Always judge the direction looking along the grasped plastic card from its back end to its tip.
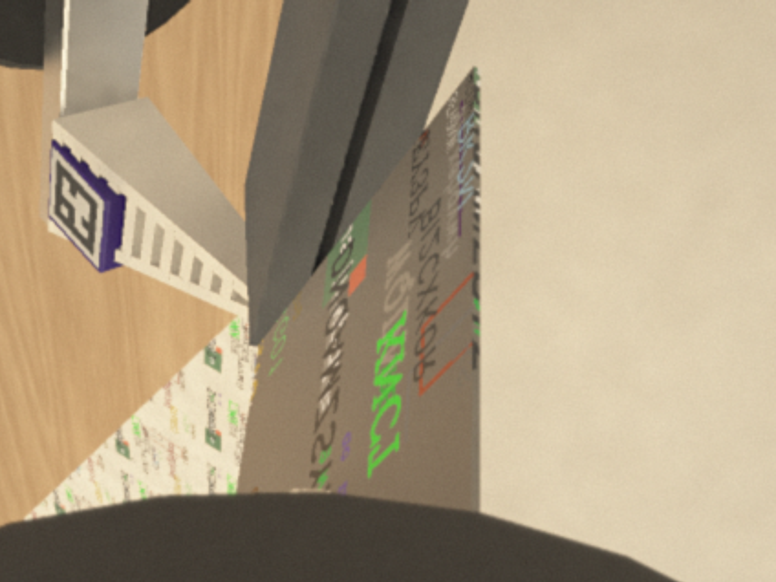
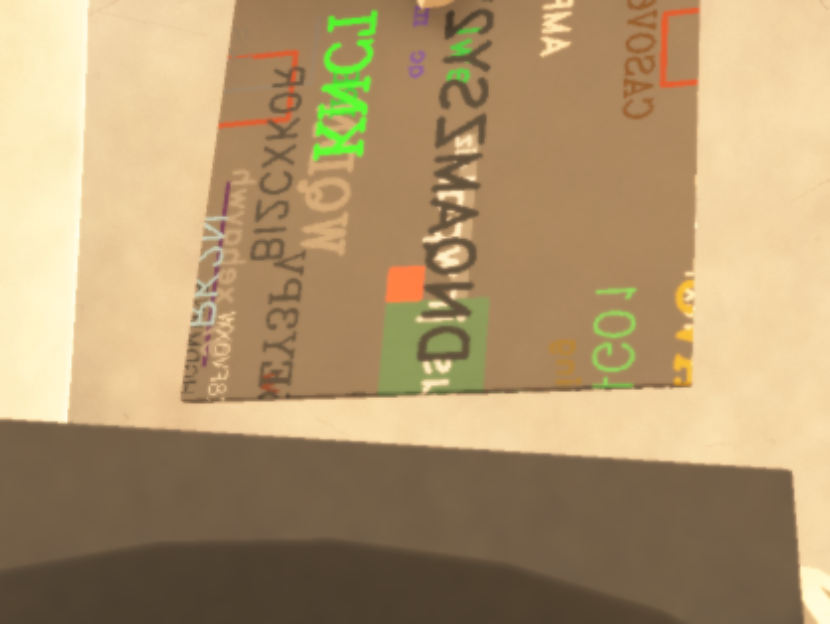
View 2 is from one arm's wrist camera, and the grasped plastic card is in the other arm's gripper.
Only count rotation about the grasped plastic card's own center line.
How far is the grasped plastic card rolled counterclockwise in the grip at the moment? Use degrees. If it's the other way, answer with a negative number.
-30
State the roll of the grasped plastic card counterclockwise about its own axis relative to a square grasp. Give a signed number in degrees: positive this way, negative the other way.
-30
